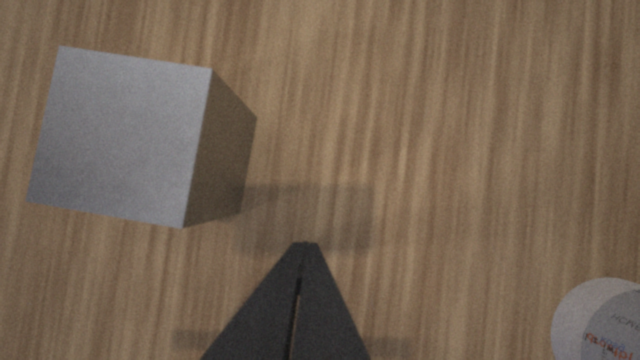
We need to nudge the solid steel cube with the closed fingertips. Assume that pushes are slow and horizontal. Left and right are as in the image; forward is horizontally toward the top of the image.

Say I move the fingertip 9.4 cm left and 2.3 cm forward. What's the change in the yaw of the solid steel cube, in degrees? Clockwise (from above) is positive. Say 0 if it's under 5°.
0
